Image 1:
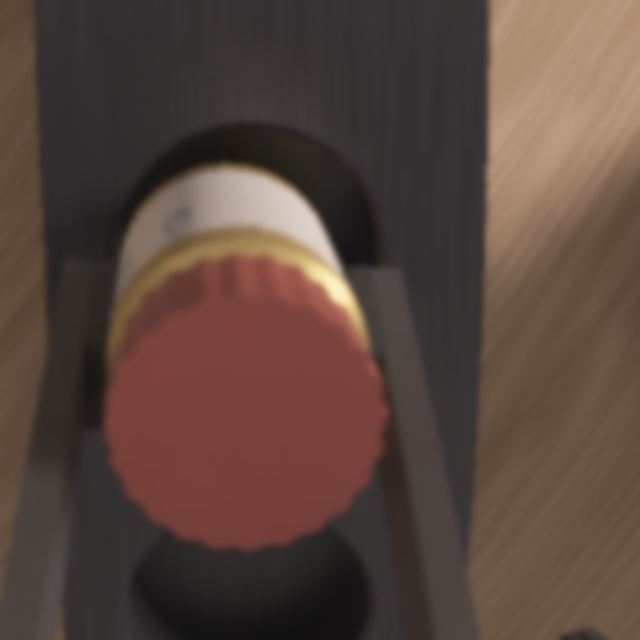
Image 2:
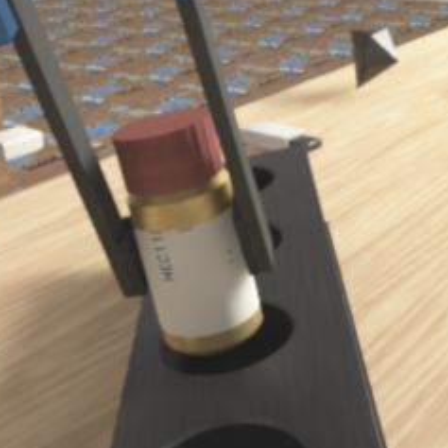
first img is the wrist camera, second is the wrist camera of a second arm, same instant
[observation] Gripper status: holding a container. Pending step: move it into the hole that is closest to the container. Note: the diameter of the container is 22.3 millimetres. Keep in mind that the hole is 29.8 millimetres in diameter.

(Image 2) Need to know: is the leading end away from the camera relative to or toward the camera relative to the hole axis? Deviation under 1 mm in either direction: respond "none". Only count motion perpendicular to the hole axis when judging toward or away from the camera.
none
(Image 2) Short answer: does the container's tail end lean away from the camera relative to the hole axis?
Yes
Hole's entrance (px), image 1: x=246, y=258
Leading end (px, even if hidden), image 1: x=224, y=260
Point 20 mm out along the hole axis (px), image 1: x=253, y=320
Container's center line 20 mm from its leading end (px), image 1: x=231, y=312
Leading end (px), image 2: x=214, y=333
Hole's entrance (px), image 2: x=226, y=333
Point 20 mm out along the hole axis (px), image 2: x=204, y=255
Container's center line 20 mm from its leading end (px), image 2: x=194, y=252
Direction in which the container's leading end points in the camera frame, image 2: [0.25, 0.92, 0.30]
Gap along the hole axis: 0.6 mm
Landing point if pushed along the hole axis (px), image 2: x=215, y=335
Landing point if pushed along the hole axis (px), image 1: x=224, y=258
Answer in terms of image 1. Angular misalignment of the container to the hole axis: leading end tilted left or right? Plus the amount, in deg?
1° left
